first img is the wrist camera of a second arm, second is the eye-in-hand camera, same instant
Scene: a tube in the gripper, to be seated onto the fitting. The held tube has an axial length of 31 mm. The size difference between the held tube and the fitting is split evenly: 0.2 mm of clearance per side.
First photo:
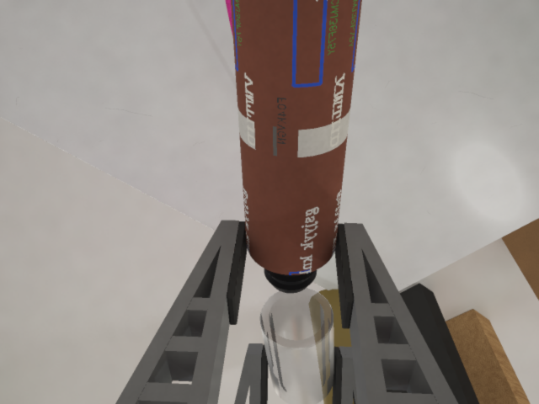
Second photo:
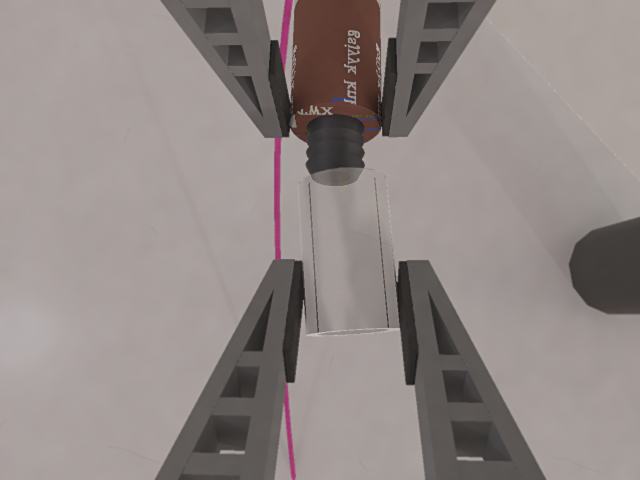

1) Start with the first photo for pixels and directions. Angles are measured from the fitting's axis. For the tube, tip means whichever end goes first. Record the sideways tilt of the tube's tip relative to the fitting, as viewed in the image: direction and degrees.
Left, 4.5°
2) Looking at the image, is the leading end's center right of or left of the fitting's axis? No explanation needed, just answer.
right
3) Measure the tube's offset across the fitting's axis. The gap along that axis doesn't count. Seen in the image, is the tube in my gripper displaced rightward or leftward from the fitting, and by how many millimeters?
Rightward, 1.9 mm
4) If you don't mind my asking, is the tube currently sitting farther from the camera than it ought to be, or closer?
closer
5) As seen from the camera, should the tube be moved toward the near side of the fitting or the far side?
far
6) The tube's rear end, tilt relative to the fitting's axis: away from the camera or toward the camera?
away
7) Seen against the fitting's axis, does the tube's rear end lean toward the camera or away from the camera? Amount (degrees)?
away, 3.2 degrees
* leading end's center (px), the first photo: (296, 315)
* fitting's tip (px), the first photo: (290, 277)
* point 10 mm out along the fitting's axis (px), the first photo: (289, 302)
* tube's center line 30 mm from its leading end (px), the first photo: (302, 374)
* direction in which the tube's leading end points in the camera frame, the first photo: [-0.10, -0.75, -0.66]
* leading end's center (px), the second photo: (342, 183)
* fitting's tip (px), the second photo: (334, 177)
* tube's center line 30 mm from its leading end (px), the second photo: (353, 328)
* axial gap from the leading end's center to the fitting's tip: 4.9 mm
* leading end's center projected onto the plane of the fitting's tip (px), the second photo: (342, 161)
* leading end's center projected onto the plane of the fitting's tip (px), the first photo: (296, 303)
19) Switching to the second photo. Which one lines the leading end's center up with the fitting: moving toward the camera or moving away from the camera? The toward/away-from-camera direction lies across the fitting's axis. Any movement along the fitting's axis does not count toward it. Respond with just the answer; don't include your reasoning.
away
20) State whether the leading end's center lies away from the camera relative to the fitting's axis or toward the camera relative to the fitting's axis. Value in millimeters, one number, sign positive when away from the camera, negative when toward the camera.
-8.3
